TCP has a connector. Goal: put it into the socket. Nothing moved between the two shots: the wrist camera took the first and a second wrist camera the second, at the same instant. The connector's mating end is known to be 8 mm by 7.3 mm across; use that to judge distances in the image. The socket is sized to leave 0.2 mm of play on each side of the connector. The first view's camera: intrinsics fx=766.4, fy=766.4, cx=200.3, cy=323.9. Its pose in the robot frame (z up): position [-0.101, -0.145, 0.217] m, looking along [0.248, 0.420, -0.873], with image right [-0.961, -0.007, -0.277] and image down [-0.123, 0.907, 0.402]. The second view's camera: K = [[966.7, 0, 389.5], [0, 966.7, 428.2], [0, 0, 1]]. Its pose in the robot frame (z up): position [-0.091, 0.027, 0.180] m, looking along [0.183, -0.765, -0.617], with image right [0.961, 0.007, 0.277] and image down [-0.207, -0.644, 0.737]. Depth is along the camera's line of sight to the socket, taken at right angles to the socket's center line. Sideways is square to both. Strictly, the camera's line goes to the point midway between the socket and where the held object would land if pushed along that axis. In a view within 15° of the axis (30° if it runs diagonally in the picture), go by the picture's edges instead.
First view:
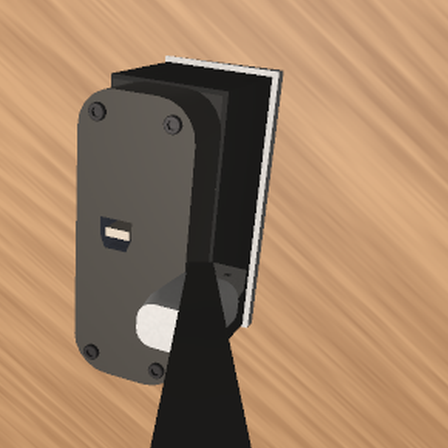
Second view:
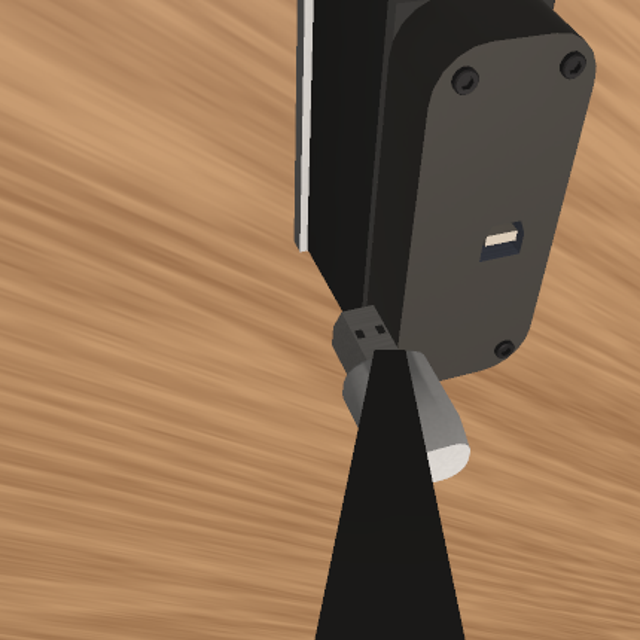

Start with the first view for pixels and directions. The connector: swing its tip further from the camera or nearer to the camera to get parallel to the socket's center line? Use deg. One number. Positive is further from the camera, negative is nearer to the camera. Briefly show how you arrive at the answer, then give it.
If it were straight, the connector would be seen about 29° from end-on
It's seen about 27° from end-on
Its tail end leans 29 - 27 = 2° nearer to the camera, so its tip points further from the camera
So: -2
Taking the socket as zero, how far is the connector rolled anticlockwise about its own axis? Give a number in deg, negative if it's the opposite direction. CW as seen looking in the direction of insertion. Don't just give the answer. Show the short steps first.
Across its tip, its midline runs from (210, 277) to (244, 285)
Matched to the socket, that would run from (210, 277) to (244, 285)
So it's rolled about 0°
So: 0
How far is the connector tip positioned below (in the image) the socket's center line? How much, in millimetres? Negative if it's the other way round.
23.4
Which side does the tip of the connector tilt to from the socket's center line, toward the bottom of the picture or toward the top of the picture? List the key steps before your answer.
Tip at (227, 281)
30 mm back along its center line: (168, 328)
If it were straight, that would be at (168, 335)
The difference has a component of 6.2 px toward the top of the picture
At about 5.46 px/mm, that's 6.2 / 5.46 = 1.1 mm
Its tail end leans asin(1.1 / 30) = 2° that way, so its tip points toward the bottom of the picture
So: Down
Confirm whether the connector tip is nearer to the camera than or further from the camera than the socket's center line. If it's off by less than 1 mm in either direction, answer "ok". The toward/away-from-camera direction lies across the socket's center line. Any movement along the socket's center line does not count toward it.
Nearer
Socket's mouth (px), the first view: (115, 234)
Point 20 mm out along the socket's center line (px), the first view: (71, 259)
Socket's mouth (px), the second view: (503, 241)
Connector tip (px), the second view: (355, 323)
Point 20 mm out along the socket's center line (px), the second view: (556, 311)
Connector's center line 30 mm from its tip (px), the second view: (430, 462)
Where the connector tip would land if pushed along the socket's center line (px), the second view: (329, 277)
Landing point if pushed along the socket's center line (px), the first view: (246, 264)
